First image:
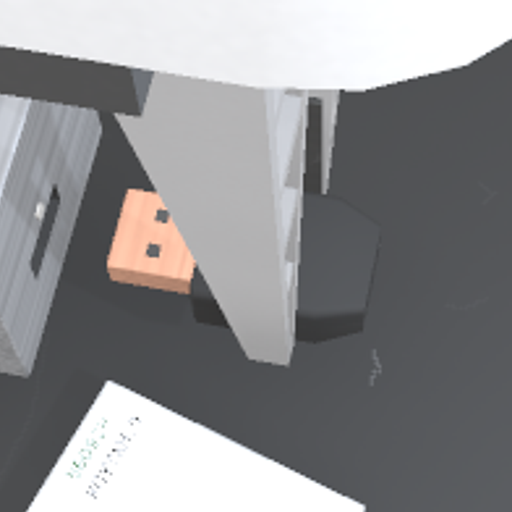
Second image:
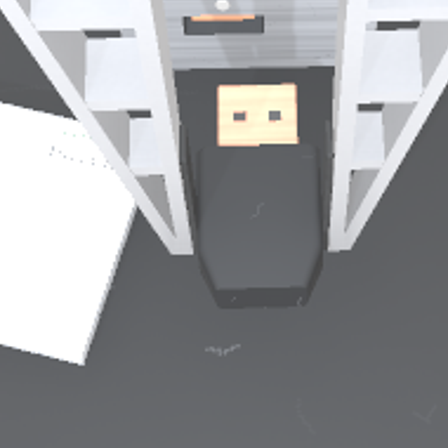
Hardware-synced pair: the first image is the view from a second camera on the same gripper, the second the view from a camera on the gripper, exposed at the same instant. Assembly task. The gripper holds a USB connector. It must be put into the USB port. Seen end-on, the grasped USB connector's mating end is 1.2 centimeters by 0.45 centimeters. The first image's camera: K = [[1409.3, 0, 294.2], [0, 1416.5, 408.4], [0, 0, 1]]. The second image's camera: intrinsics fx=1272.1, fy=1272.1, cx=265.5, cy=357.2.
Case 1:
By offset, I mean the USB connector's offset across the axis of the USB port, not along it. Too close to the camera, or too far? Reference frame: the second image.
Too far.

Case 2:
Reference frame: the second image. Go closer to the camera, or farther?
Closer.

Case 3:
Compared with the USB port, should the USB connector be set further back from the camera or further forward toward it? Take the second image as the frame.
Further forward

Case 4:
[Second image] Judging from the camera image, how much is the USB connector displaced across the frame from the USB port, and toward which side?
4.9 mm toward the right

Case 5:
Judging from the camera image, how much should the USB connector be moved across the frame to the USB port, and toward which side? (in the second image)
4.9 mm toward the left

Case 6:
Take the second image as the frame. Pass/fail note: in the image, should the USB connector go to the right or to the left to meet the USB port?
To the left
